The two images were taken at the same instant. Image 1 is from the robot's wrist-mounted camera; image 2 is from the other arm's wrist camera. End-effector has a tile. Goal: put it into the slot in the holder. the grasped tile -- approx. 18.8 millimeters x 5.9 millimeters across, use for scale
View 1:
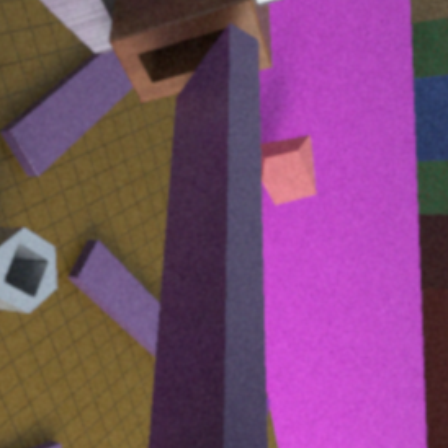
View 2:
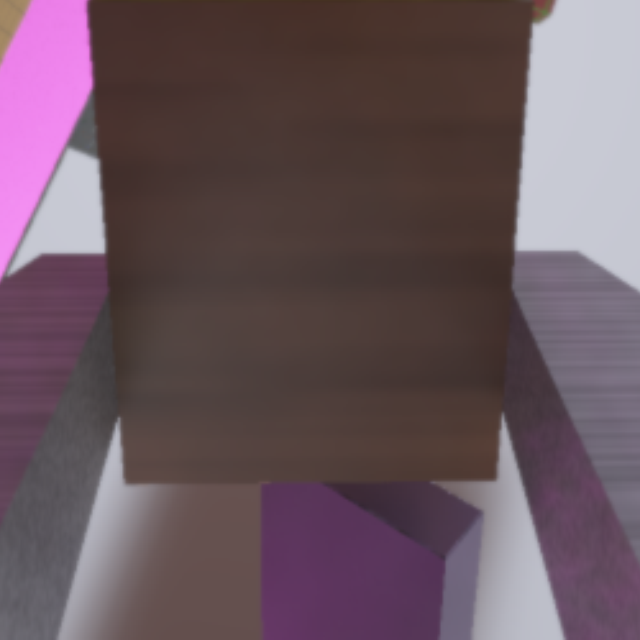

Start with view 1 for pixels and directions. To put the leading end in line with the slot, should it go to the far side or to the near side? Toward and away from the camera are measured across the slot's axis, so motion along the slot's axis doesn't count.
far side

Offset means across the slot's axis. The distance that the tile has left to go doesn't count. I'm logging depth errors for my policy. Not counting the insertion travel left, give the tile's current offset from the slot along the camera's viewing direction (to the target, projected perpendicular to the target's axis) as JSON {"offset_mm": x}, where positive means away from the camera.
{"offset_mm": -1.8}

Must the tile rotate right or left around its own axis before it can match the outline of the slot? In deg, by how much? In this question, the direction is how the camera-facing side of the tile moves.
right, 39 deg

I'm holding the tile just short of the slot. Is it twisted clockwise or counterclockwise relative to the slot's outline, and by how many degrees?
Counterclockwise, 39 degrees.

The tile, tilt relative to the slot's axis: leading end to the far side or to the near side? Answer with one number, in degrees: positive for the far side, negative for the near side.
-1

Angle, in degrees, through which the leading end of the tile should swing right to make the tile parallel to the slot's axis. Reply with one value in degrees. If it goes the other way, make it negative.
0

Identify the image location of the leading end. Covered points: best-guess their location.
(215, 69)

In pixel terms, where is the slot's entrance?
(192, 55)

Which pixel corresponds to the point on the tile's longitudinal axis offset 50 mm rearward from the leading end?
(207, 299)

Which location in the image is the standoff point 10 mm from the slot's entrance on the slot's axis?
(190, 89)

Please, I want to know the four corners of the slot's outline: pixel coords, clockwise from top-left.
(136, 54), (236, 24), (247, 56), (151, 83)

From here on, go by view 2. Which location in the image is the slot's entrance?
(311, 416)

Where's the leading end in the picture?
(368, 475)

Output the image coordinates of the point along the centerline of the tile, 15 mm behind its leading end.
(362, 606)

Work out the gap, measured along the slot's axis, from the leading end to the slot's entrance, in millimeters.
6.2 mm

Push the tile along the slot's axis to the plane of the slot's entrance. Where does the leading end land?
(370, 415)

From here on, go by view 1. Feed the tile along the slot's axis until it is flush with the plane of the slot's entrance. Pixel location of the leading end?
(215, 48)
